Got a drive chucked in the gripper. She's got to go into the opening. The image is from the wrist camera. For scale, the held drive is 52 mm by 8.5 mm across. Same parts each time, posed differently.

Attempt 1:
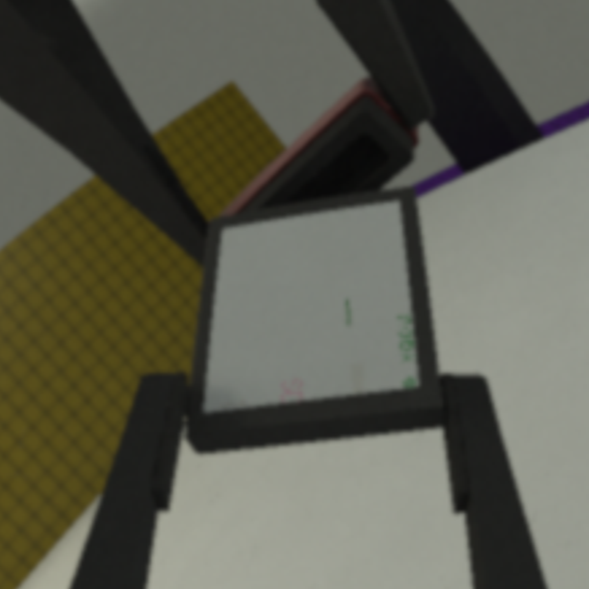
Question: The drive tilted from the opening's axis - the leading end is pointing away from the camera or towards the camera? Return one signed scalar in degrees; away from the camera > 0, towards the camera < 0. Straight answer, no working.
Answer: -14

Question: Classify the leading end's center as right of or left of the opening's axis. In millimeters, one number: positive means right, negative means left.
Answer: +2.4

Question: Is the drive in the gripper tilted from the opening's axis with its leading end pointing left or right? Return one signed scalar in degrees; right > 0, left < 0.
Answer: -8
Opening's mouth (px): (303, 211)

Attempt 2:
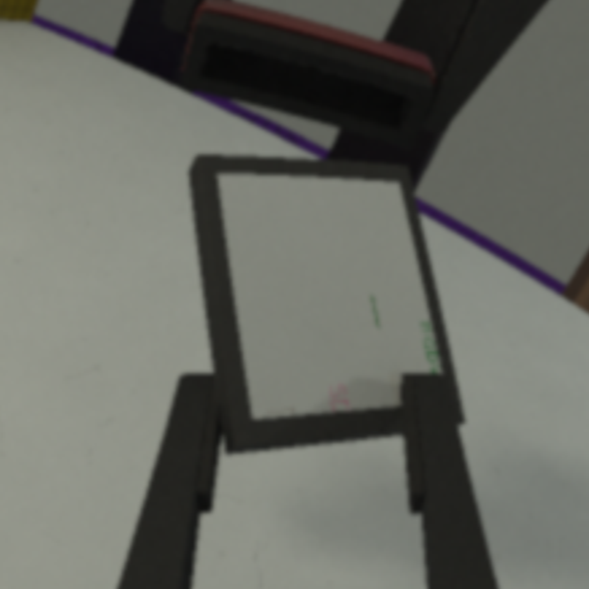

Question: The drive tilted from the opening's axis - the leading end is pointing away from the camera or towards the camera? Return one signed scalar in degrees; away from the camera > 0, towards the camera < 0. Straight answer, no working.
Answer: -32

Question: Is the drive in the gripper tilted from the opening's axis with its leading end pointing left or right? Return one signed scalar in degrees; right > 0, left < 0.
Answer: -12
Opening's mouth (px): (307, 85)

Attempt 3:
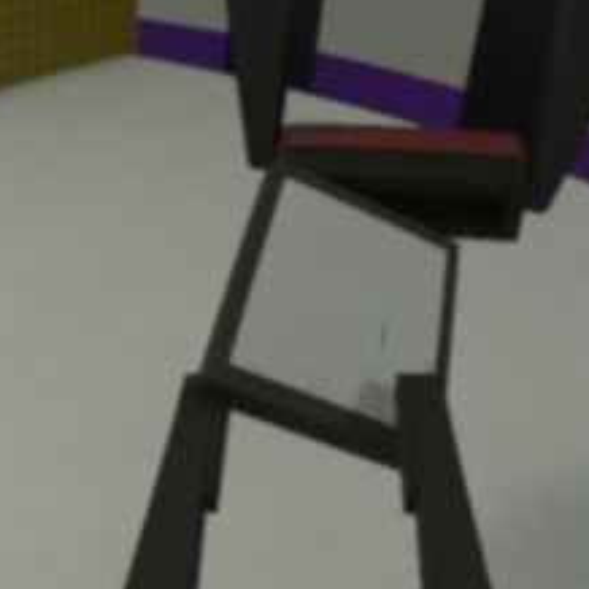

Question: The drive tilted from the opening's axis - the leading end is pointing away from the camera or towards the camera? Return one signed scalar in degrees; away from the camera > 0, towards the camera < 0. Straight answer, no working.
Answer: -9

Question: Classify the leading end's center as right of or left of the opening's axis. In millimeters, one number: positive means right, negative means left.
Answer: -9.7

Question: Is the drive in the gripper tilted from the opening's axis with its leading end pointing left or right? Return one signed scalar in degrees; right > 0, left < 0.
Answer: +7
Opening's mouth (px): (403, 207)

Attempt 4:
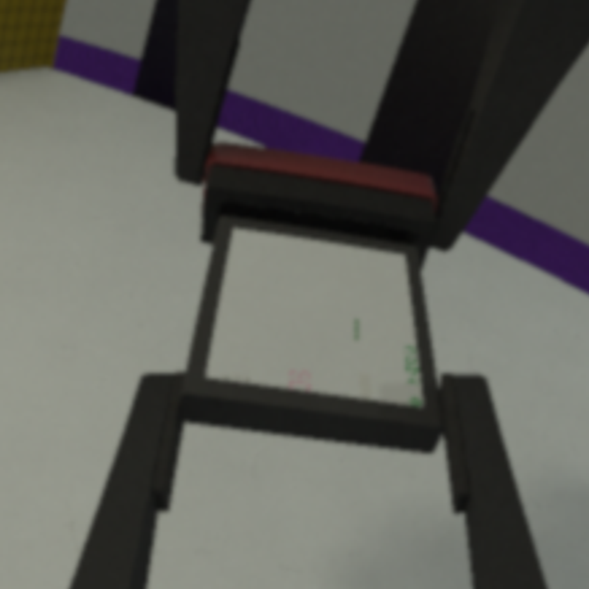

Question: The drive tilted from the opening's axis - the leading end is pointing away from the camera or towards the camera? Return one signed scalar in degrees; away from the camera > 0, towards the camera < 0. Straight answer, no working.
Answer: 0

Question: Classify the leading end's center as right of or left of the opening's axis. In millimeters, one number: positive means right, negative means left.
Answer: 0.0

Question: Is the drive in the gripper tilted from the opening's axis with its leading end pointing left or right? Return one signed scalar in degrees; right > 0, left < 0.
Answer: 0
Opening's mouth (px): (317, 231)

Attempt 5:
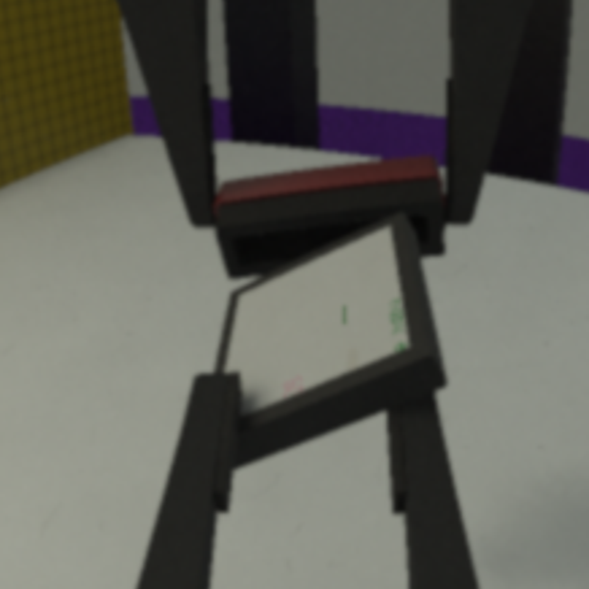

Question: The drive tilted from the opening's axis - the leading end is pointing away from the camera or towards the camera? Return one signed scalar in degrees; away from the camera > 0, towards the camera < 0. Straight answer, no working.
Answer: +7

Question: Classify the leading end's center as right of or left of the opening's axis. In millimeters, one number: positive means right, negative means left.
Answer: -2.7

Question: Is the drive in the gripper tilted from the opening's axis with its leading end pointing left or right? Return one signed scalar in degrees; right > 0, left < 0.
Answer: 0
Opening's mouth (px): (331, 240)

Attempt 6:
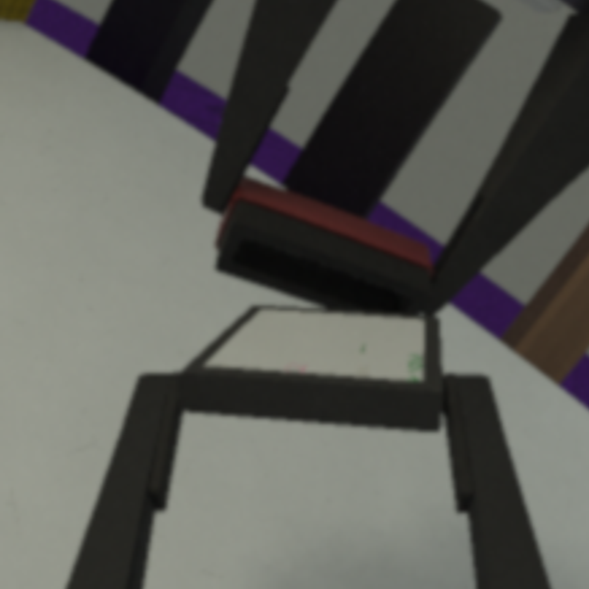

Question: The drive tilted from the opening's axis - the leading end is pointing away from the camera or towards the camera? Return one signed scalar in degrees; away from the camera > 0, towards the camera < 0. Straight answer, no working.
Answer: +27

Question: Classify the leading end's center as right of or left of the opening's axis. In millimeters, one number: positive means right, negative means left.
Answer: +5.2

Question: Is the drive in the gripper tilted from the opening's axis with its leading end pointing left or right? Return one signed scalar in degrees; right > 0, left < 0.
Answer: +7
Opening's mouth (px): (324, 281)

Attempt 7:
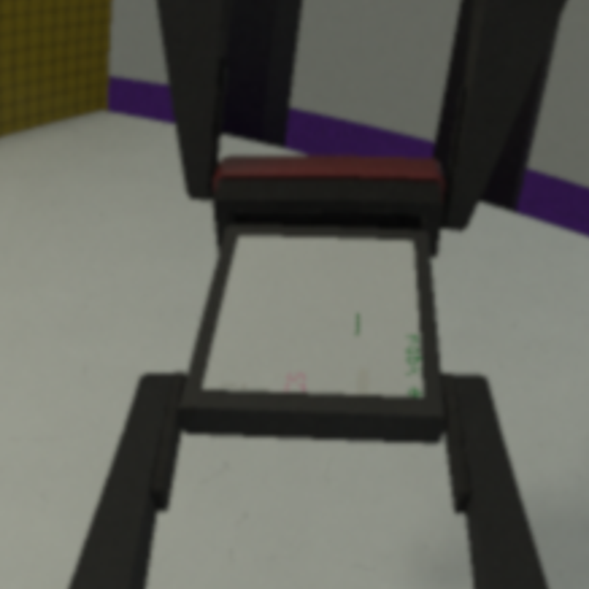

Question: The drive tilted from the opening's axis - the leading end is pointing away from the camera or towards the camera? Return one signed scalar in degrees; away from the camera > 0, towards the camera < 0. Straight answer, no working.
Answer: -2

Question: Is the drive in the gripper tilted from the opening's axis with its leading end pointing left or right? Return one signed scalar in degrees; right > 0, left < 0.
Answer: +1
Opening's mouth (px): (327, 228)

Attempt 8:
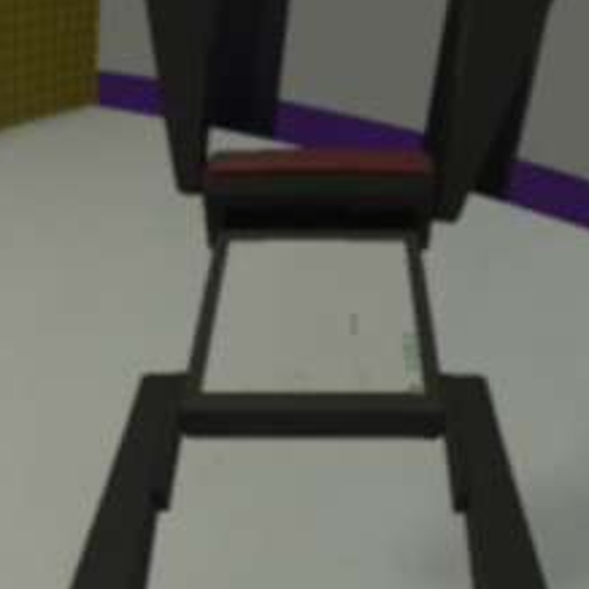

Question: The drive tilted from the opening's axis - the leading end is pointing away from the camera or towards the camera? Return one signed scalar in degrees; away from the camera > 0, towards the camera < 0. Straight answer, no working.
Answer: 0

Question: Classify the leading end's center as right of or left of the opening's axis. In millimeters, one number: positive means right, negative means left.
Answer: 0.0

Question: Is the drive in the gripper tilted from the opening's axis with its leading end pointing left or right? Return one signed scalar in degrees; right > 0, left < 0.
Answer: 0
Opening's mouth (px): (318, 222)
